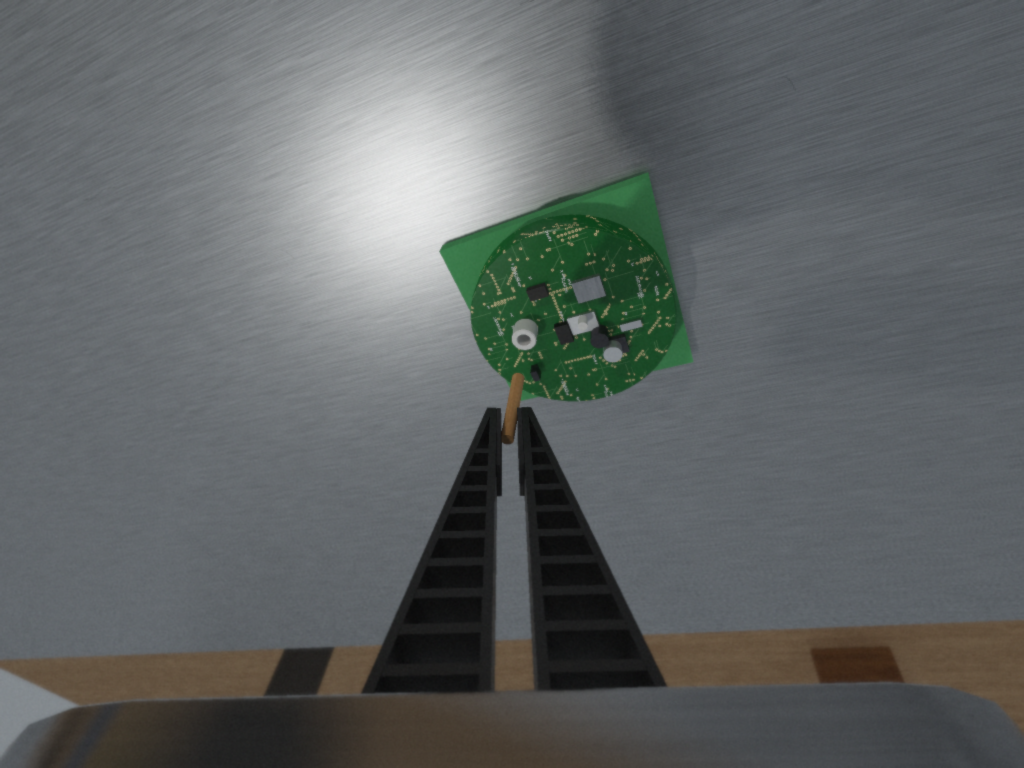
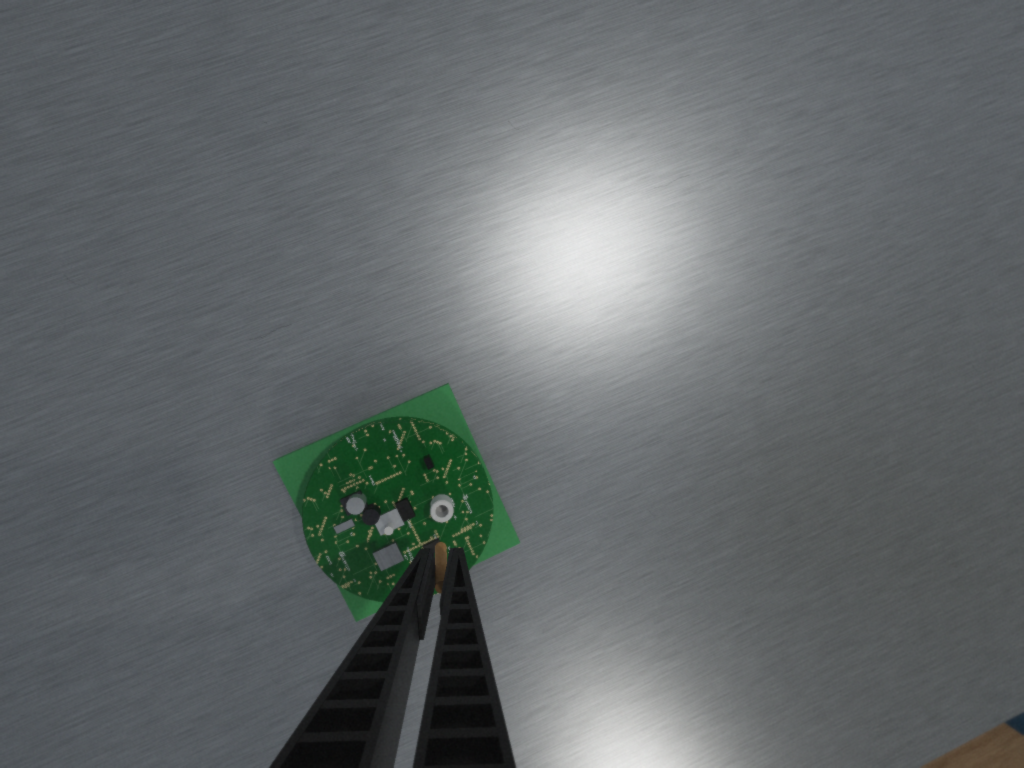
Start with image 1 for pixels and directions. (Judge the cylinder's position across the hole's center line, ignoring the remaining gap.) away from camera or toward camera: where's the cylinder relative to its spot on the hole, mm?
toward camera, 3.7 mm
